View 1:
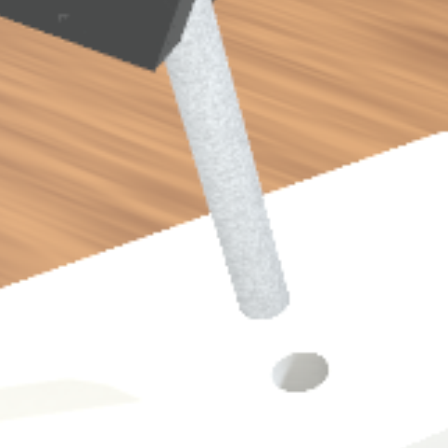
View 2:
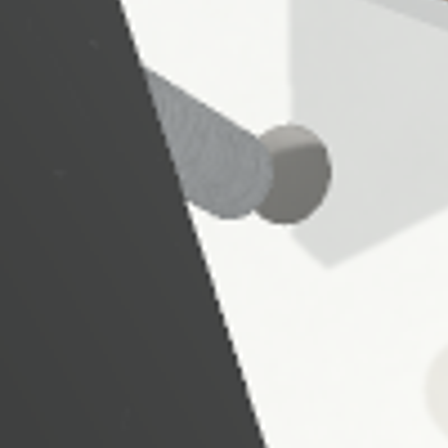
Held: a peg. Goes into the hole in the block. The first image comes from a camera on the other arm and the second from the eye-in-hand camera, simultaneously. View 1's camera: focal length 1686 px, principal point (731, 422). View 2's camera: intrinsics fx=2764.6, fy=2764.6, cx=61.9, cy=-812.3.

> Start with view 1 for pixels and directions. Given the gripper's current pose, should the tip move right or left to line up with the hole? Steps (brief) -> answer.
Tip at (264, 302), hole at (300, 371)
Gap along the axis ≈ 8.2 mm
Pushed straight in, it lands at (280, 368)
Its miss has a component of 18.5 px left
Scale that way ≈ 11.42 px/mm
Offset = 18.5 / 11.42 = 1.6 mm
Answer: Right
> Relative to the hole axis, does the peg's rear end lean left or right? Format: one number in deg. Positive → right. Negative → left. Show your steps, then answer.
Tip at (264, 302)
20 mm back along its center line: (213, 121)
If it were straight, that would be at (218, 114)
The difference has a component of 7.0 px left
At about 13.28 px/mm, that's 7.0 / 13.28 = 0.5 mm
Its rear end leans asin(0.5 / 20) = 1° that way, so its tip points right
Answer: -1
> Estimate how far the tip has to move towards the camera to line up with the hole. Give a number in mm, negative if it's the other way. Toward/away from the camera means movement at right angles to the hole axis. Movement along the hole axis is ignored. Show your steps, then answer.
View 1: tip at (264, 302), hole at (300, 371)
View 2: tip at (232, 174), hole at (286, 174)
Let g be the gap along the axis, d the offset away from view 1's camera, and s the offset to the right in view 1
s ≈ -1.6 mm
In view 1 it looks 6.5 mm out along the axis: 0.71 g + 0.7 d + 0.01 s = 6.5
In view 2 it looks 1.2 mm across the axis (down is positive): 0.98 d - 0.17 s = 1.2
Solving: g = 8.2 mm, d = 0.9 mm
Answer: 0.9
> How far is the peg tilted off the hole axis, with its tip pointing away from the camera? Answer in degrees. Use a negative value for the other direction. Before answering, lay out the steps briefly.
If it were straight, the peg would be seen about 48° from end-on
It's seen about 46° from end-on
Its rear end leans 48 - 46 = 2° closer to the camera, so its tip points farther from the camera
Answer: 2
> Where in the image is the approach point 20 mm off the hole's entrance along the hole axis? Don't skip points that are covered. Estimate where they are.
(260, 199)
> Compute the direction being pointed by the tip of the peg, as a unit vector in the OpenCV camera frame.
[-0.01, 0.64, 0.76]
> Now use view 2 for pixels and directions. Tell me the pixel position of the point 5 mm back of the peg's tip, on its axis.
(192, 150)
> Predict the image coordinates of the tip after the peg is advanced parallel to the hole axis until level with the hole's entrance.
(298, 207)
